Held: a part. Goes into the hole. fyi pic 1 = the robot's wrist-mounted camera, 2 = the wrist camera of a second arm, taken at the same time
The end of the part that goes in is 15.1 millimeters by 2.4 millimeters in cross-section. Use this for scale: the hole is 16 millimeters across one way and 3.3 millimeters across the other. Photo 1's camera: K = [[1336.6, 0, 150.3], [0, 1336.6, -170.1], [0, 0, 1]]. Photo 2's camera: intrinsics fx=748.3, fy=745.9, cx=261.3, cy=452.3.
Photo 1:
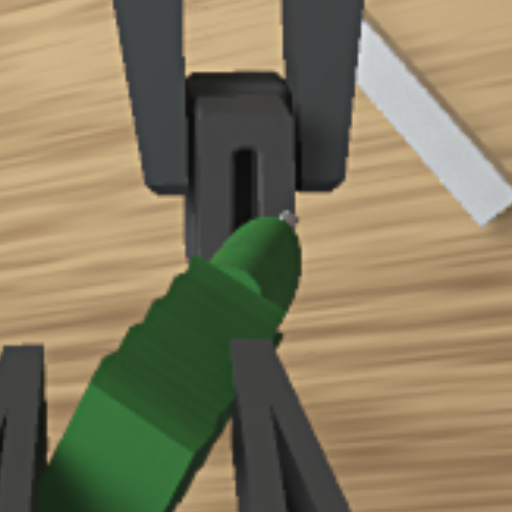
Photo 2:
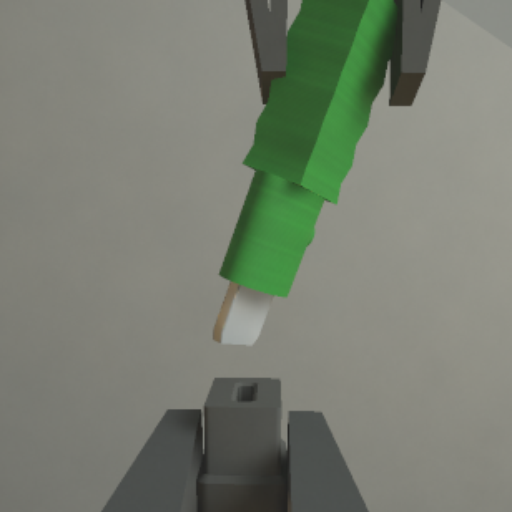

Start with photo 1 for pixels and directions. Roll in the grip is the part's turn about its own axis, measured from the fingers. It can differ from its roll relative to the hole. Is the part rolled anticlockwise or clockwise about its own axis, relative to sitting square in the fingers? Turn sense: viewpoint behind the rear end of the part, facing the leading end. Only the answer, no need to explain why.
clockwise

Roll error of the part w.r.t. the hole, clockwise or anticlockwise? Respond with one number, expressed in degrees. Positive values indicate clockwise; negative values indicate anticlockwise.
28

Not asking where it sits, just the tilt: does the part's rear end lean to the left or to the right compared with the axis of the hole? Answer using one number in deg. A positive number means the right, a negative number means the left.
-19

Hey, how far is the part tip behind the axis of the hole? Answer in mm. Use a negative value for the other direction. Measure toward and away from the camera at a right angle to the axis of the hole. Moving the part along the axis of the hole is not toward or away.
5

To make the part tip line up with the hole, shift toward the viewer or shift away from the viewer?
toward

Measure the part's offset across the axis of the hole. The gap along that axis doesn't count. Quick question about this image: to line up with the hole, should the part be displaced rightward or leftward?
It should be displaced leftward.

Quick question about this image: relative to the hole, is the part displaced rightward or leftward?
It's displaced rightward.
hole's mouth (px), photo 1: (247, 206)
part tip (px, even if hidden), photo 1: (272, 255)
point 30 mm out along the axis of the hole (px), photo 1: (269, 282)
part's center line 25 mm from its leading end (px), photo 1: (221, 325)
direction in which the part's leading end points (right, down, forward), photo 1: [0.33, -0.03, 0.95]
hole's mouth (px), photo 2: (245, 391)
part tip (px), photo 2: (233, 342)
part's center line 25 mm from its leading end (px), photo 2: (279, 216)
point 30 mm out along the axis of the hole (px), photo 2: (246, 229)
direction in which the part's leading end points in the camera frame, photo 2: [-0.35, 0.89, 0.28]
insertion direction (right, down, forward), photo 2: [-0.01, 0.96, 0.29]
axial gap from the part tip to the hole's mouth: 9 mm
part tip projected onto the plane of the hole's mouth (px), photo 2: (233, 386)
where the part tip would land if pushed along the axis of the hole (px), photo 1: (265, 234)

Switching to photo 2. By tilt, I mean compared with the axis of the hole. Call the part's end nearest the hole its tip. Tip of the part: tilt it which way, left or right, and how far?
20° to the right

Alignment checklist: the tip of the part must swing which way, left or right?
right
